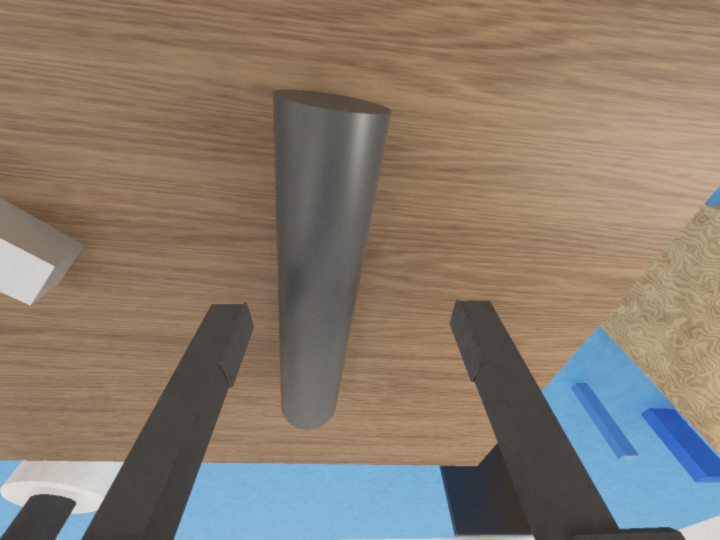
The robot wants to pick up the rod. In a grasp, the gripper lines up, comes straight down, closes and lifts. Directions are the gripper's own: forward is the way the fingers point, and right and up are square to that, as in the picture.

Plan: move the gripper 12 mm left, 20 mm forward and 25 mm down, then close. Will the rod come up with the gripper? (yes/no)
yes
